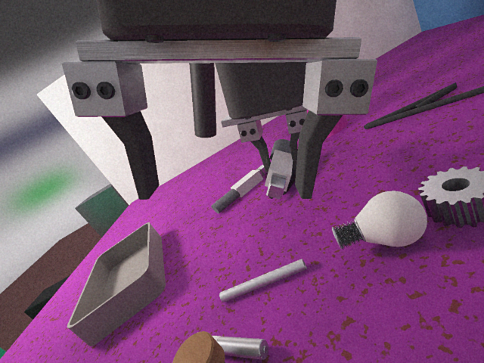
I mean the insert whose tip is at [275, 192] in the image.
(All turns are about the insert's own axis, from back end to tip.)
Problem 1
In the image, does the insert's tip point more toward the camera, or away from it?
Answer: Toward
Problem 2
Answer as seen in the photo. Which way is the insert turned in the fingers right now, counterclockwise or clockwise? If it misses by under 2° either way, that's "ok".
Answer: Clockwise
